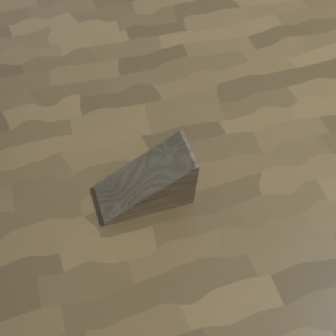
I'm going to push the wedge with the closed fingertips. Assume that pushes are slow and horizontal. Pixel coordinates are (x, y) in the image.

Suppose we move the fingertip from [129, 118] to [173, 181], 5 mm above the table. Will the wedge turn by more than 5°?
Yes
